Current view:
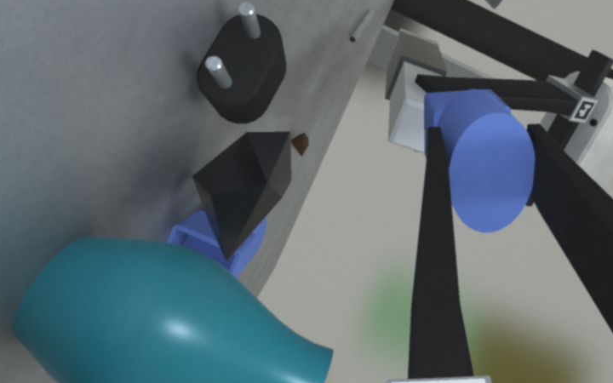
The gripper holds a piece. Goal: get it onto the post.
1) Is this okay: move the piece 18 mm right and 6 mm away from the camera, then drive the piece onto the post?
Not yet. That move goes the wrong way. Tilt the piece's rear end 7° left, pivoting on its leading end. Roll it 22° clockwise, as seen from its rear end. Shift the piece 18 mm left and 6 mm away from the camera. Then guide it straight on.
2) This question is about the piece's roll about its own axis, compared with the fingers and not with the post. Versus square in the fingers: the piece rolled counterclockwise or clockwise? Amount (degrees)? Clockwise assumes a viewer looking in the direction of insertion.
0°
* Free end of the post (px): (420, 130)
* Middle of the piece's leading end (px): (458, 123)
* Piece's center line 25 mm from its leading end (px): (472, 146)
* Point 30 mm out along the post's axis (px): (423, 158)
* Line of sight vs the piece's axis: 25°
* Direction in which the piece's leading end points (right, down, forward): [-0.12, -0.36, 0.92]
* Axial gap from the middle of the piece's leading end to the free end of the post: 15 mm
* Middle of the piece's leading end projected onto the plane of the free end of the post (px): (454, 111)
